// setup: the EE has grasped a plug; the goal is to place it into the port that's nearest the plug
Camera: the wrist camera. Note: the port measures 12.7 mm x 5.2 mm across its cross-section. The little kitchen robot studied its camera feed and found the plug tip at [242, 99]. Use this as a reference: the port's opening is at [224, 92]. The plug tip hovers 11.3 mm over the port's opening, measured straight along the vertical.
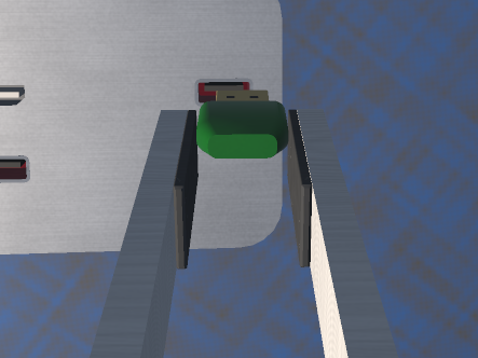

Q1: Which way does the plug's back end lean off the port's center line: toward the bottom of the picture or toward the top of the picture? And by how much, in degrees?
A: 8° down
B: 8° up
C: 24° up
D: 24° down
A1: A
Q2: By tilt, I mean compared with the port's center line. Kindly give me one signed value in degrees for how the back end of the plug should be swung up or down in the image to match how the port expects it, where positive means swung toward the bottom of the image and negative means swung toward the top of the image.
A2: -8°
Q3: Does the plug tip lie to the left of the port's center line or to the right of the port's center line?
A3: Right
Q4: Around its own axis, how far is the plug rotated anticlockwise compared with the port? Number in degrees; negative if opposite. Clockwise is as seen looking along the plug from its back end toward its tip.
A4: 0
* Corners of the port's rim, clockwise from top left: [198, 82], [249, 81], [249, 102], [198, 103]
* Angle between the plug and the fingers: 0°
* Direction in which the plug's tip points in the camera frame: [-0.04, -0.35, 0.93]
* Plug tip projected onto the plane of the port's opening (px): [240, 92]
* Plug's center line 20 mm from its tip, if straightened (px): [246, 114]
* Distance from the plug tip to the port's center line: 4.0 mm
